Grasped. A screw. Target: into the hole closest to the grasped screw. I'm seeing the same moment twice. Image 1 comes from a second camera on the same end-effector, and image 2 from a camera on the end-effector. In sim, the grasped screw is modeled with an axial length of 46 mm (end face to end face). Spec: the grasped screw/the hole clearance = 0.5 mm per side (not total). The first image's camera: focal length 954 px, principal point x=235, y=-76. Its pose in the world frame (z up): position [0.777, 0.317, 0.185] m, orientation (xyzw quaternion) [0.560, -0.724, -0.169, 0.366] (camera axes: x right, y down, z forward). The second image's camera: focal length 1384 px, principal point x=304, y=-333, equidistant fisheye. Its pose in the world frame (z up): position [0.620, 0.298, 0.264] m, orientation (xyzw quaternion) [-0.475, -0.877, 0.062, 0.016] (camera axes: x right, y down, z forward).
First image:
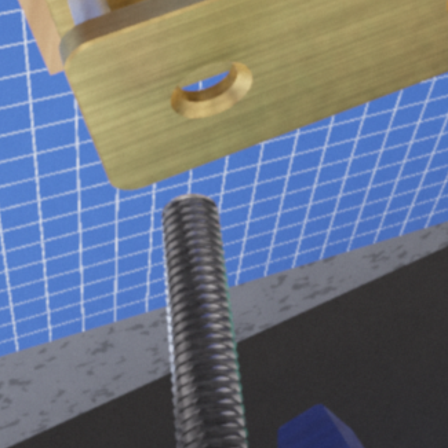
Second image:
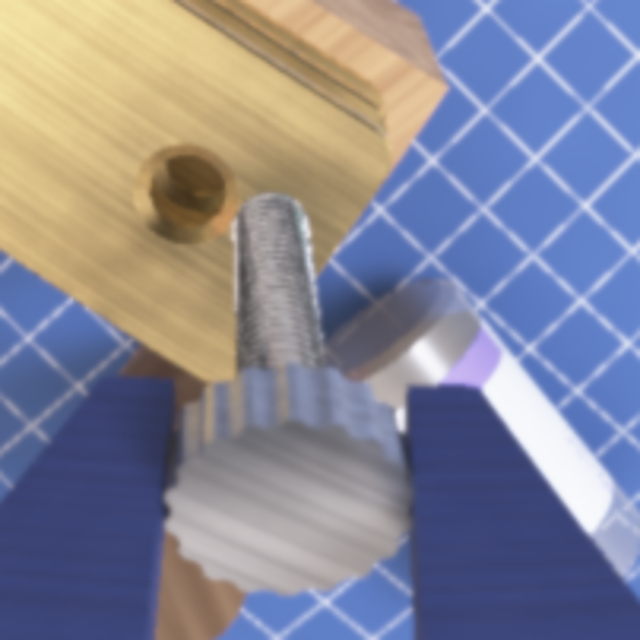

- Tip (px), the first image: x=189, y=211
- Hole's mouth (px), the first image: x=211, y=90
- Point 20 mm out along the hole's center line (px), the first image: x=262, y=211
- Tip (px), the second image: x=271, y=222
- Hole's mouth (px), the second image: x=186, y=194
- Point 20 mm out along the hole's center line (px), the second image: x=163, y=243
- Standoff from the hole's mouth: 13 mm
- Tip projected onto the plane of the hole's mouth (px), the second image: x=277, y=192
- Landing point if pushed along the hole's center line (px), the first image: x=162, y=134

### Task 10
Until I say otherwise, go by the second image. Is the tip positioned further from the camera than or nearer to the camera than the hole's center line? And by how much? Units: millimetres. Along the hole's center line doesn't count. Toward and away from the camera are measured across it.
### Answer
Nearer, 4 mm

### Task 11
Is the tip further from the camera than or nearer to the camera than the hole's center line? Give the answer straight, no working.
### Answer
Nearer

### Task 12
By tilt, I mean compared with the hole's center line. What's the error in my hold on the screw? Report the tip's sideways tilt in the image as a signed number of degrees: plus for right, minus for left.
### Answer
-9°

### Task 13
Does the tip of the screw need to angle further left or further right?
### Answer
Further right

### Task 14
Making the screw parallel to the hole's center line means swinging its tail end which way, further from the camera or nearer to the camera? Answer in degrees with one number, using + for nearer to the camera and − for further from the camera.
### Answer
12

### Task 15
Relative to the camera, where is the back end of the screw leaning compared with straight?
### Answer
Away from the camera

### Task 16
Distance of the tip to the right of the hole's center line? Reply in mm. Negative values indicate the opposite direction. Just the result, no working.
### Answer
10

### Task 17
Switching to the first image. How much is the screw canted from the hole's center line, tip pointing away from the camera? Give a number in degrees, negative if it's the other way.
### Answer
10

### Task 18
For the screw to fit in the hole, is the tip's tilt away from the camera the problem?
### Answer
Yes

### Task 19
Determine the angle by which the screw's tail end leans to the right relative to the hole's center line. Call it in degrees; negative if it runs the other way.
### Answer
-11

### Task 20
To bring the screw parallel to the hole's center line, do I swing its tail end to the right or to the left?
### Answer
Right
